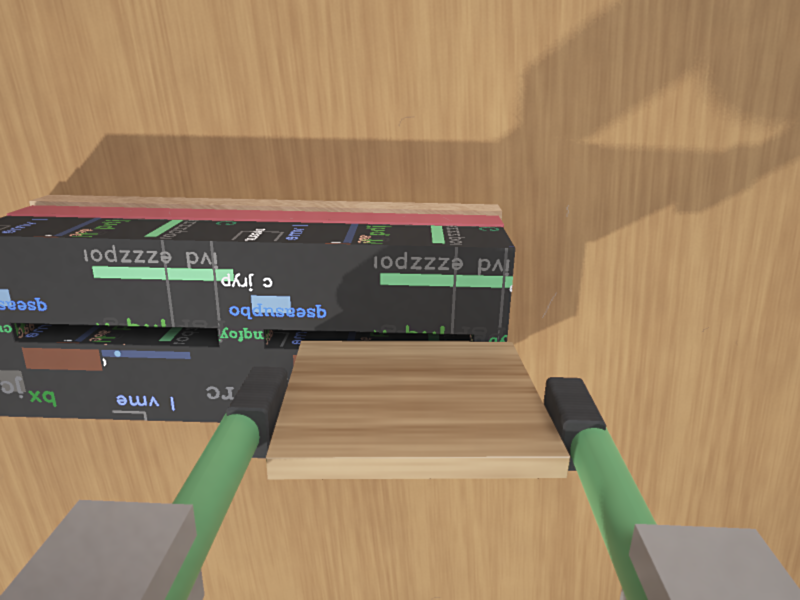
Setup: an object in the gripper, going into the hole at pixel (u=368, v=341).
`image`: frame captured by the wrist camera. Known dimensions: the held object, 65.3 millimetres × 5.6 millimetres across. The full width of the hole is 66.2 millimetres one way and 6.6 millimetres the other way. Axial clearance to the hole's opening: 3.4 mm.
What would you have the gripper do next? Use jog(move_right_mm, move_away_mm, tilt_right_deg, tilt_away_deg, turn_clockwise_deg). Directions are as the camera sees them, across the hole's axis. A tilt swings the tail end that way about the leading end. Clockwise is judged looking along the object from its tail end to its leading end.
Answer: jog(-12.3, 0.4, -3, 0, 0)
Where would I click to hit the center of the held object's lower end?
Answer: (407, 349)
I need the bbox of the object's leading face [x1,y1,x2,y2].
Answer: [301, 340, 512, 357]
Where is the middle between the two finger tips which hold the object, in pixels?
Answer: (415, 394)
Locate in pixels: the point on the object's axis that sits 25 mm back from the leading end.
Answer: (411, 389)
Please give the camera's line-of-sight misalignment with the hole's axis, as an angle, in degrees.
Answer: 25.2
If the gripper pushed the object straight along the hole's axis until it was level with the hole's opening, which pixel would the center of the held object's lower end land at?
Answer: (407, 344)
